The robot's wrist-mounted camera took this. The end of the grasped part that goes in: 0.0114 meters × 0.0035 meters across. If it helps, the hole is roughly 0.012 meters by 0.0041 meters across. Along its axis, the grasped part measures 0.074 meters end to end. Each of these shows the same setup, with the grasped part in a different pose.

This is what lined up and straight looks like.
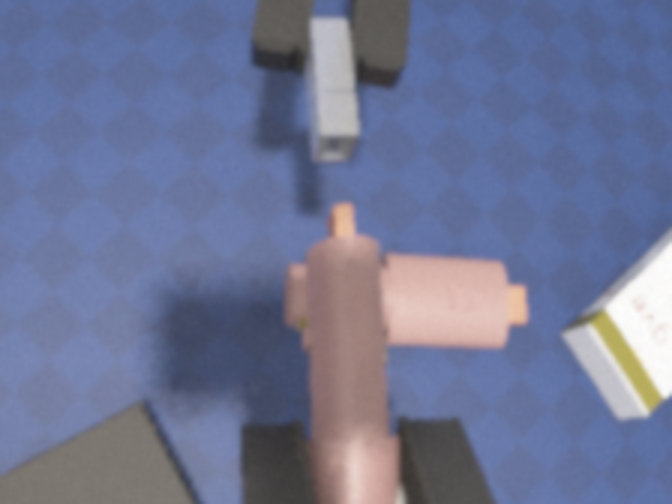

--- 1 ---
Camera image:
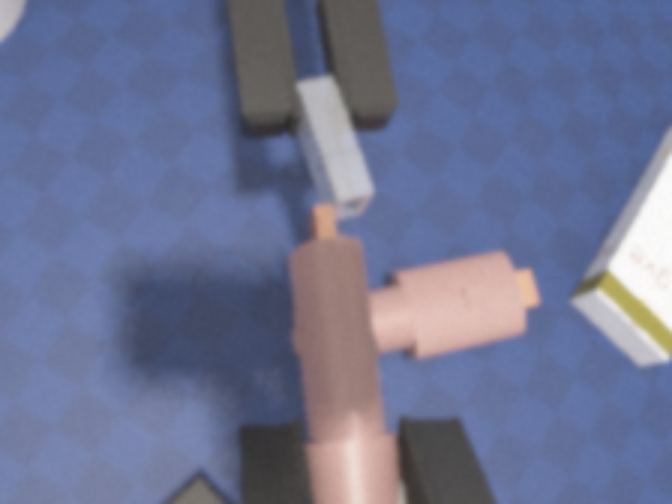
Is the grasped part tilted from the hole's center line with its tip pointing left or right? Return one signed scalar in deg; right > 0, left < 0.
10
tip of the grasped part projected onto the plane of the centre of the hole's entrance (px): x=319, y=210

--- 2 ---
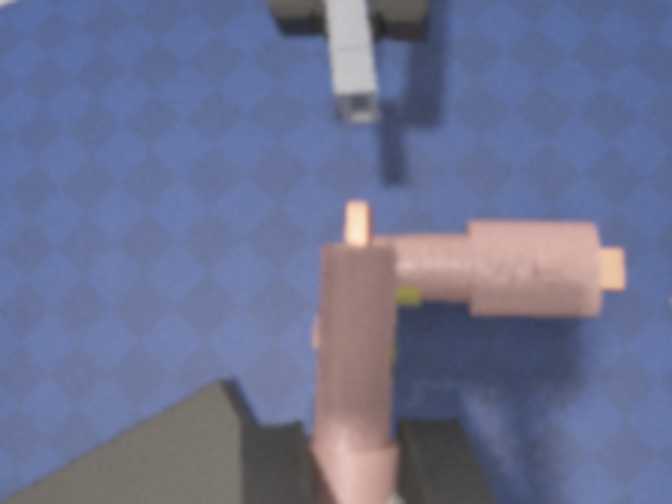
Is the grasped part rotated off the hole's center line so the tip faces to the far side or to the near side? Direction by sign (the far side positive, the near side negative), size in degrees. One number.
-9
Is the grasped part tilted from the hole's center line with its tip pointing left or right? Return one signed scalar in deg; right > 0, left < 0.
5
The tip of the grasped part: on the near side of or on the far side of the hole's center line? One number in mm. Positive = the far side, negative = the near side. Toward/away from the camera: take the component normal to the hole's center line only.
-1
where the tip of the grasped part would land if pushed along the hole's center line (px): x=352, y=107

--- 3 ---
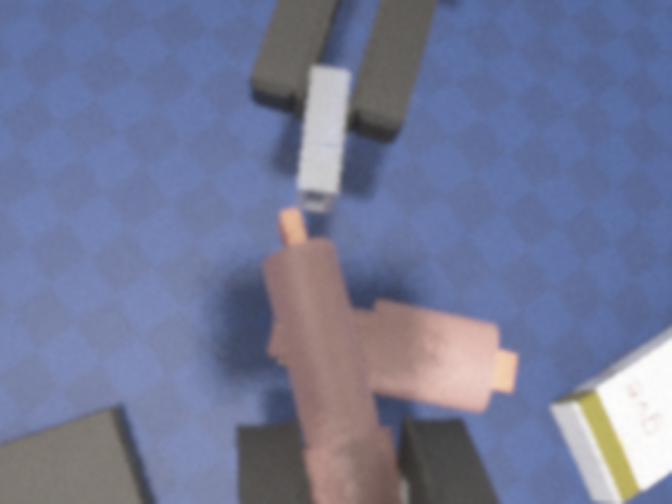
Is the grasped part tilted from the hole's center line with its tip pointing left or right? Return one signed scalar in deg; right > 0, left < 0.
-21
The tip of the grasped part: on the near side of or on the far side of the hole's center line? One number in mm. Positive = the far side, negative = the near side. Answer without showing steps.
-2
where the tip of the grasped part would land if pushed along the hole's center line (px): x=289, y=194

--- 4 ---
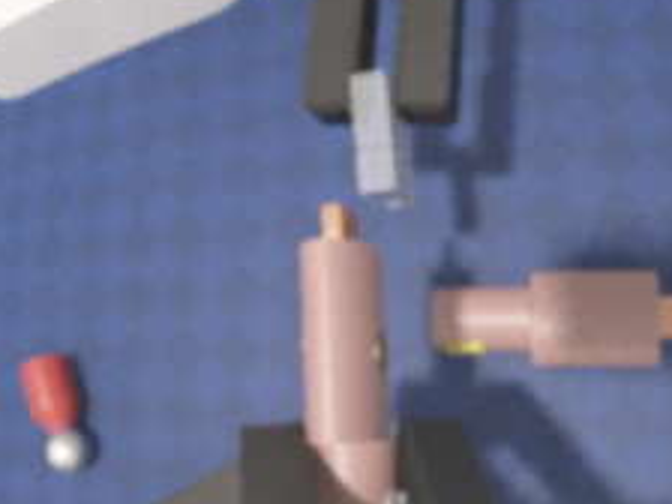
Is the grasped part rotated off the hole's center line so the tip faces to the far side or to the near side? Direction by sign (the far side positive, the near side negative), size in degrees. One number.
-1
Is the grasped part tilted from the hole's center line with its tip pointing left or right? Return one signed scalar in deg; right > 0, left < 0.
0
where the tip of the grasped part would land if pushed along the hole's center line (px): x=339, y=189

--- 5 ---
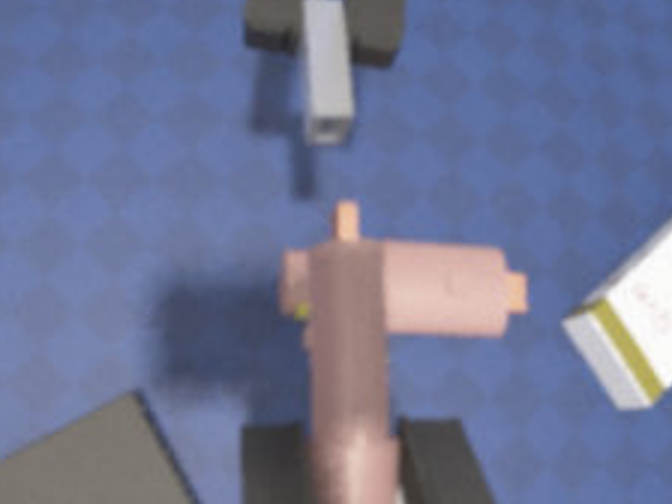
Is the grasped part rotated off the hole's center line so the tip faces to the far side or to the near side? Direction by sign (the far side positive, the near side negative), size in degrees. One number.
-4
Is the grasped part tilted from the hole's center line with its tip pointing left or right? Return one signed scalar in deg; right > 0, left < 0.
1
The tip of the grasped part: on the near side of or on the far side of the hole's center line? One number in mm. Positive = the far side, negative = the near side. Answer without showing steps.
1
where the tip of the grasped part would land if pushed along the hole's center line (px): x=337, y=131

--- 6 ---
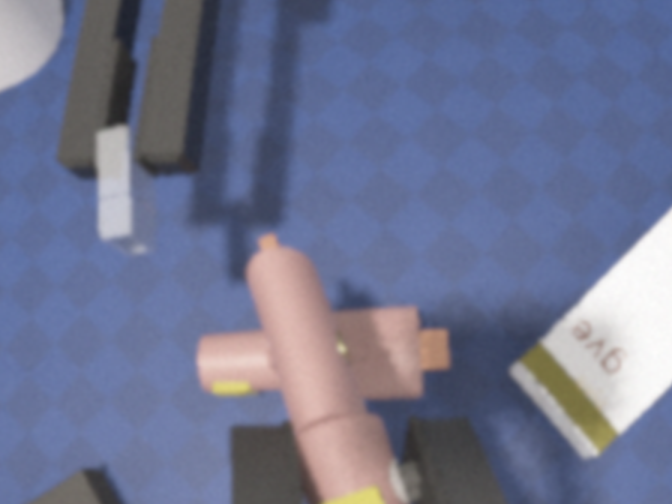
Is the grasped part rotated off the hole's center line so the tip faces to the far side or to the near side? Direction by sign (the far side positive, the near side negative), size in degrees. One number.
16
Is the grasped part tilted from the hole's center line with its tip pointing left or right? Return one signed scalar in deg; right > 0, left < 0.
-10
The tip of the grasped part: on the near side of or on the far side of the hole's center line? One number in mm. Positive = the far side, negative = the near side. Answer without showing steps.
-7
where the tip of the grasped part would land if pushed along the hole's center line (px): x=271, y=225

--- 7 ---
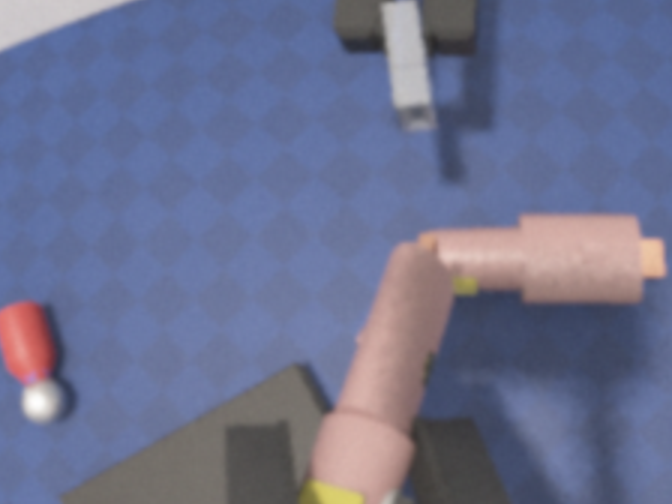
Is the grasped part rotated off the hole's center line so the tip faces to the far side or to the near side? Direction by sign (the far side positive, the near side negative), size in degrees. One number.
22
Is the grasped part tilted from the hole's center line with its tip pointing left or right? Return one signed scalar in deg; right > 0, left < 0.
18
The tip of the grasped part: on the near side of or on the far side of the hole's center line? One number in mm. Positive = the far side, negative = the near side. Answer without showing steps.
2
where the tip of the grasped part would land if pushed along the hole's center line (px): x=419, y=122
